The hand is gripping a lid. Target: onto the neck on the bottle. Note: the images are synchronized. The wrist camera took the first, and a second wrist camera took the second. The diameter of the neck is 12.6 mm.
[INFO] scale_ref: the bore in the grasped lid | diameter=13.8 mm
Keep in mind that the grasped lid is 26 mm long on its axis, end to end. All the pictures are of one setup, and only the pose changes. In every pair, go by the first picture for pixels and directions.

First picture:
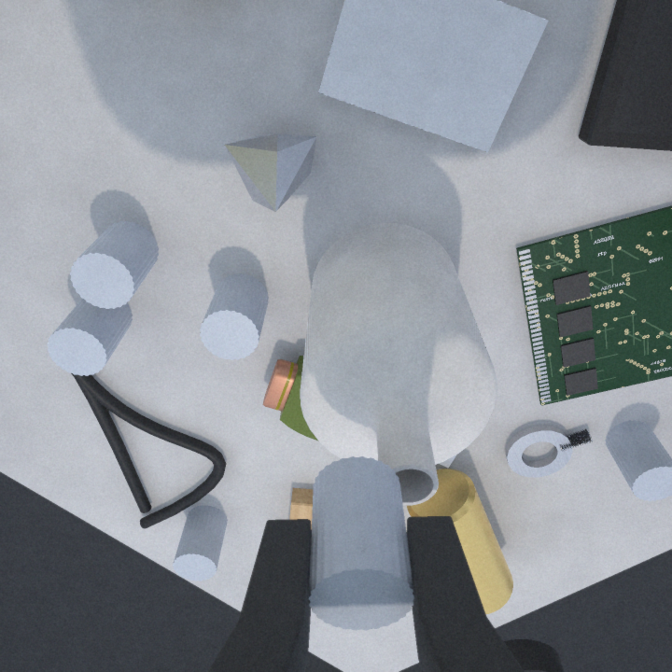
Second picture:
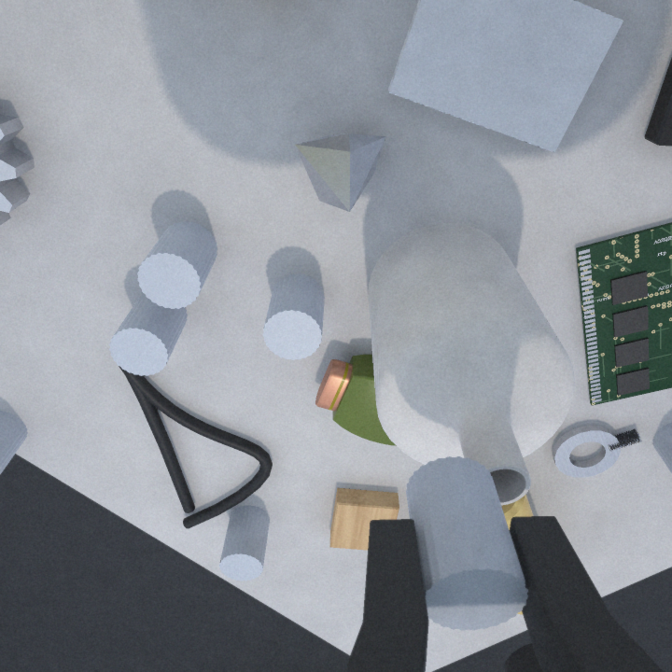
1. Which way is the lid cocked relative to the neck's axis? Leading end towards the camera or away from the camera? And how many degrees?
1° towards

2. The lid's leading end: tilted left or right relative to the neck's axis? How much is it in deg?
1° left
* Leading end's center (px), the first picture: (356, 487)
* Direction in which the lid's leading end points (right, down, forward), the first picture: [-0.01, -0.54, 0.84]

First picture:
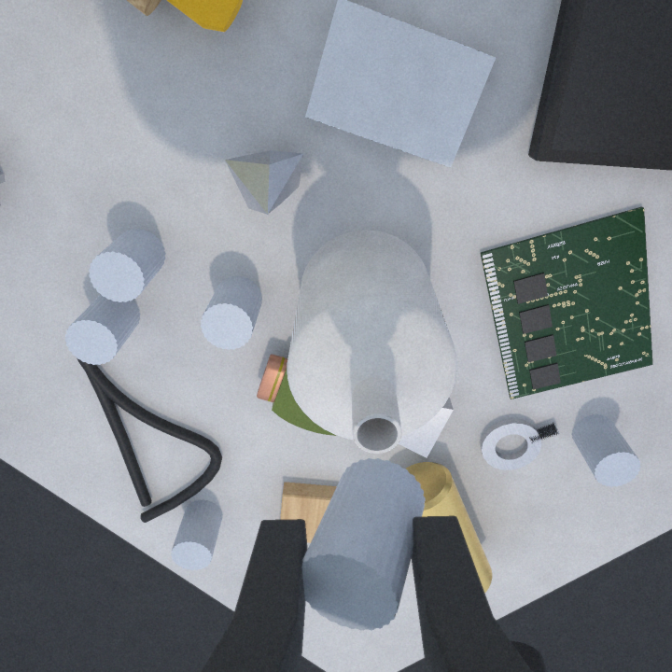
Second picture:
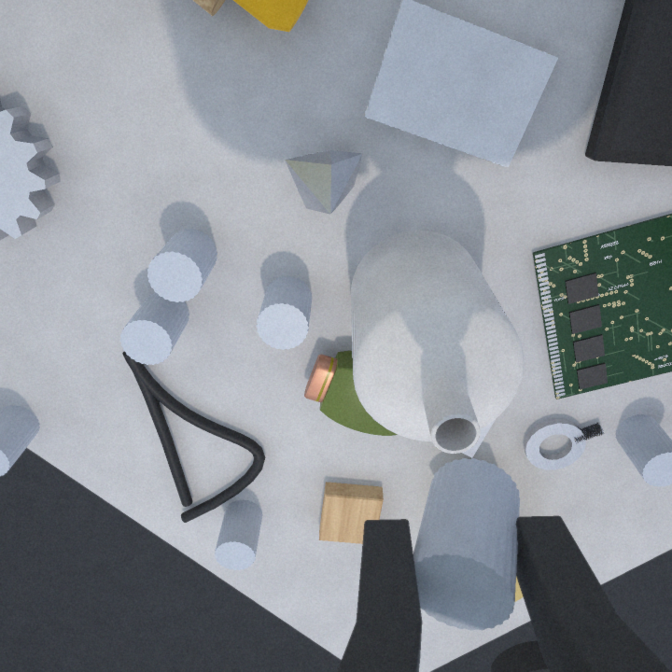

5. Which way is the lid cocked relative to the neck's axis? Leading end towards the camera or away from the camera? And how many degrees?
2° away

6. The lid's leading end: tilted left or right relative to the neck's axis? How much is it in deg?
18° right

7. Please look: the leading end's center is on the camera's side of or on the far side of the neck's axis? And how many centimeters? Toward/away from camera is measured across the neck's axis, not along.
0.21 cm to the camera's side
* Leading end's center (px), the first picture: (381, 493)
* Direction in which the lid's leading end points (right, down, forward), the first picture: [0.30, -0.44, 0.84]

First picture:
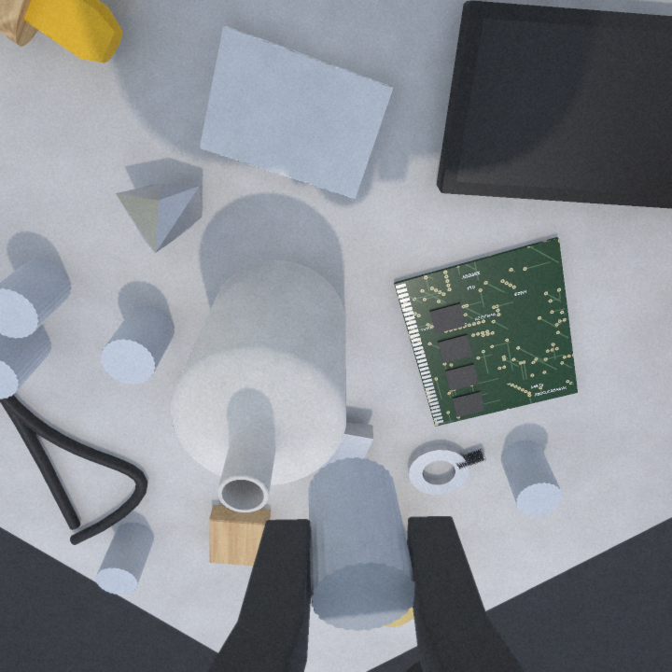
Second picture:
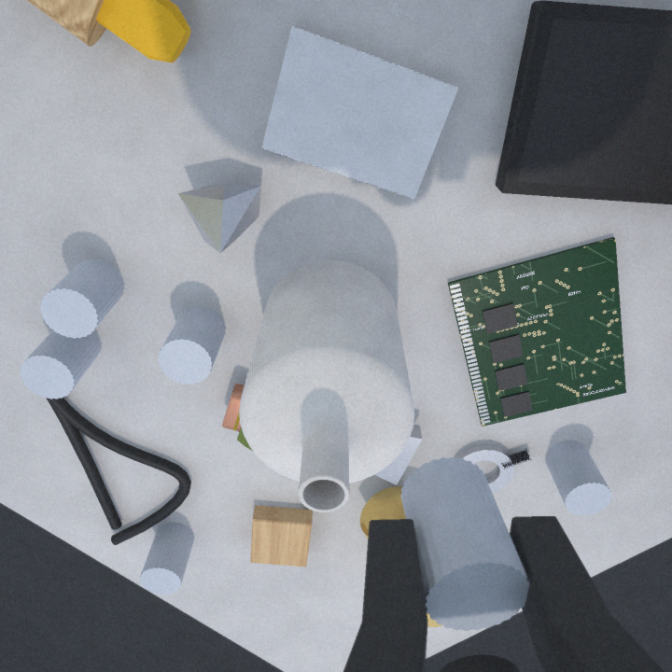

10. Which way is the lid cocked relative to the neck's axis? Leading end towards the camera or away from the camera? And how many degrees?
1° away

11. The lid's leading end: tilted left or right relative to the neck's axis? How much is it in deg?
4° left

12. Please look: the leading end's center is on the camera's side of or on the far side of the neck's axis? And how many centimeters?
1.64 cm to the camera's side
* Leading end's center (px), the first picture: (351, 490)
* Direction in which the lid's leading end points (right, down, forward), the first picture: [-0.07, -0.49, 0.87]

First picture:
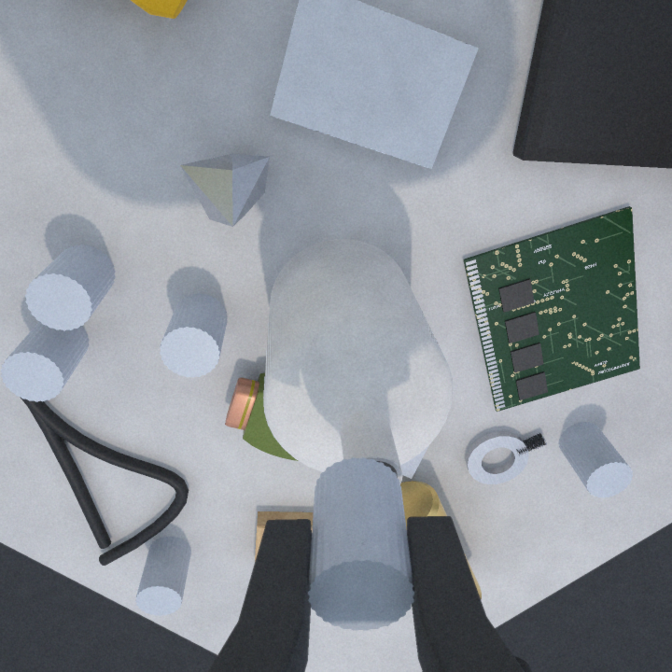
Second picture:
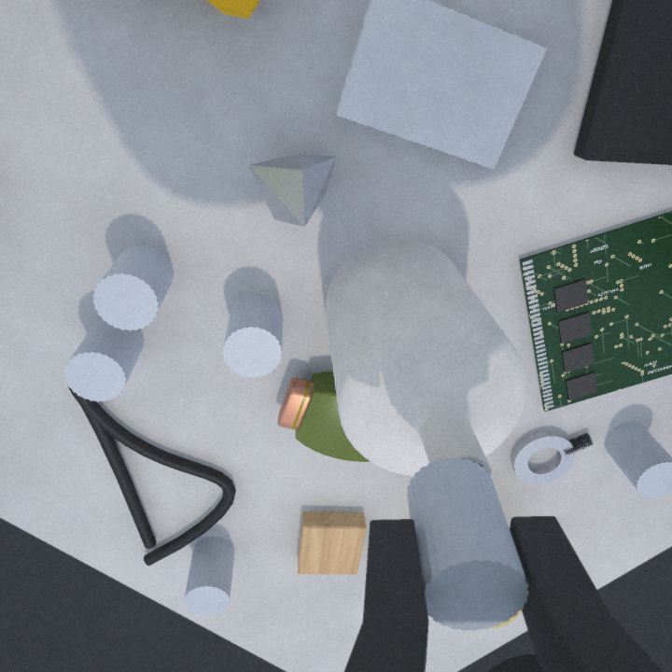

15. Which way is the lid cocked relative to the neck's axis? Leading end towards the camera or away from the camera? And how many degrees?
1° away

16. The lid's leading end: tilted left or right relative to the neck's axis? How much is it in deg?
5° right
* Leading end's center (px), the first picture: (357, 491)
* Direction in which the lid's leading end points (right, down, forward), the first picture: [0.00, -0.47, 0.88]

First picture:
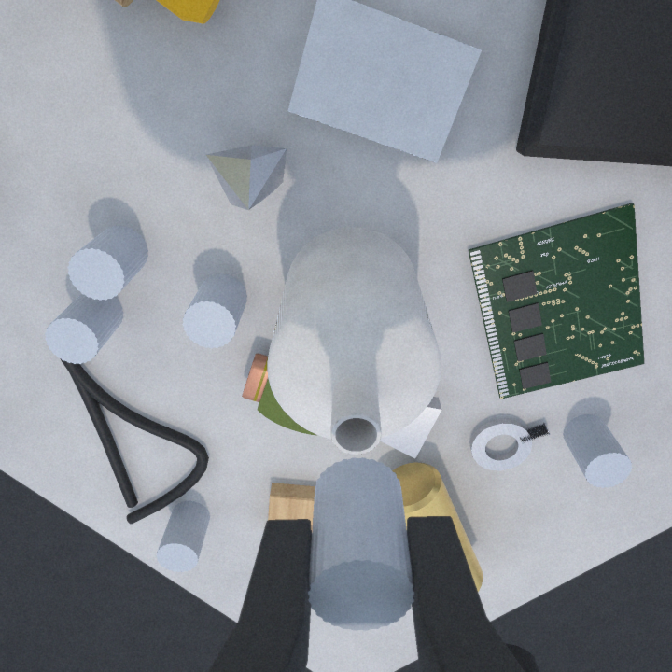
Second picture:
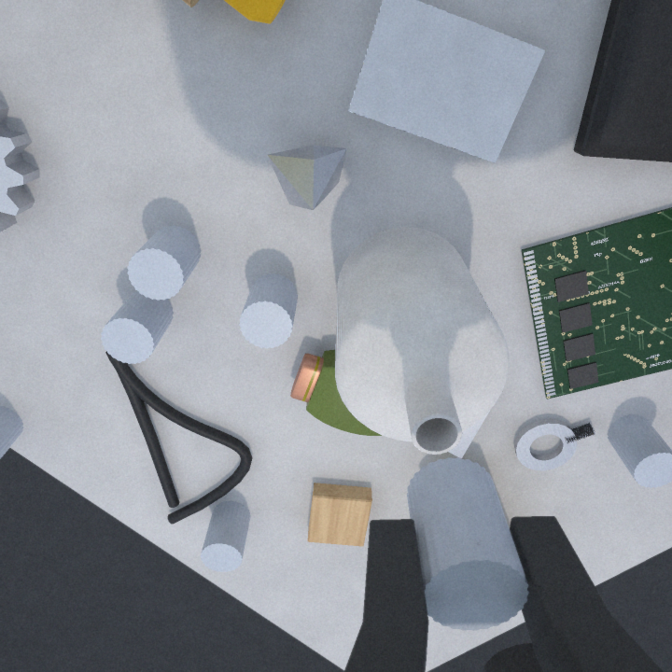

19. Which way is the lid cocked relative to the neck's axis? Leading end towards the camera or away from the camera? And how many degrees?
0°

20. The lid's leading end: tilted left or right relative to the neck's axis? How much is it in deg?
0°

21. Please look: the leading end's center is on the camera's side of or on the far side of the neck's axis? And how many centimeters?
0.00 cm
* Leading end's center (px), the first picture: (357, 491)
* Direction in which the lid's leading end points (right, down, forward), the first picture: [0.00, -0.47, 0.88]
